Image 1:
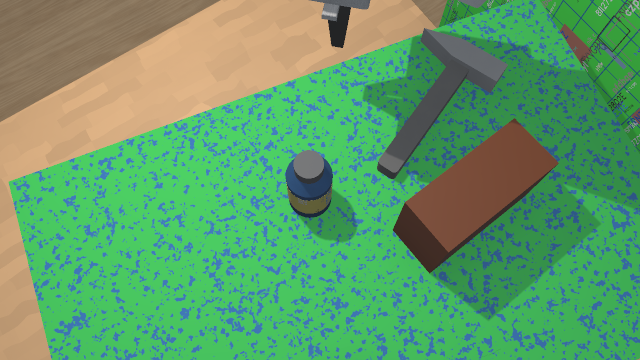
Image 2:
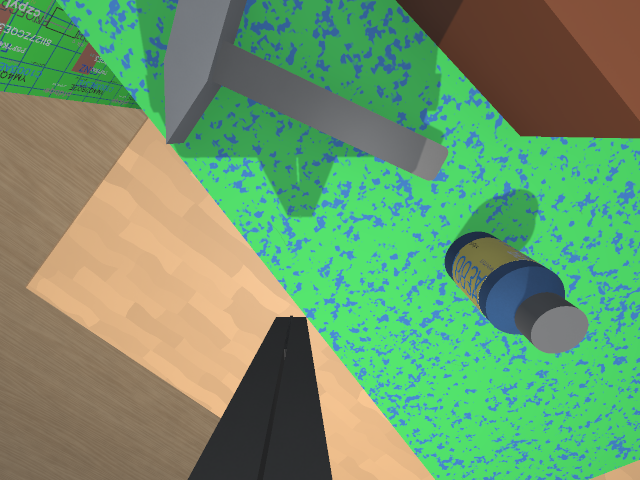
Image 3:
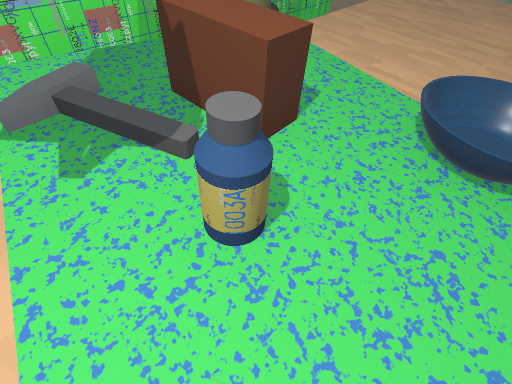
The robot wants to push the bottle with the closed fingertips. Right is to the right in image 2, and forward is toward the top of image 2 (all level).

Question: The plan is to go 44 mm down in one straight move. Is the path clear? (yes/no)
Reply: yes
